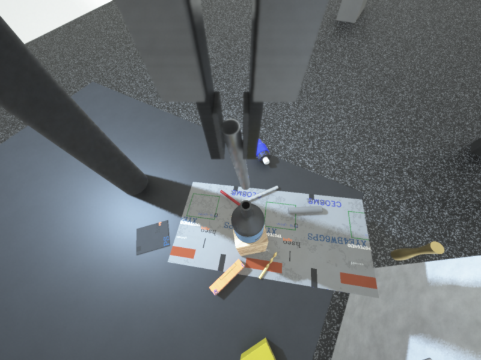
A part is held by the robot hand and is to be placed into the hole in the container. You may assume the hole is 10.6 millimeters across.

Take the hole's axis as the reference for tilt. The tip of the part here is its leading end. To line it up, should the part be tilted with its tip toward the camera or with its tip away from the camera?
Tilt it 11.5° with its tip toward the camera.
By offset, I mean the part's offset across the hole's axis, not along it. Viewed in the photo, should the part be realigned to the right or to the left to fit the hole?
Left
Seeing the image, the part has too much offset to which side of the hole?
The right
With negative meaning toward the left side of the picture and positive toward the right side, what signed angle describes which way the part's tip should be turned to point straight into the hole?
-2.5°
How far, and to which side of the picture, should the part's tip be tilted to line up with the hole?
2.5° to the left
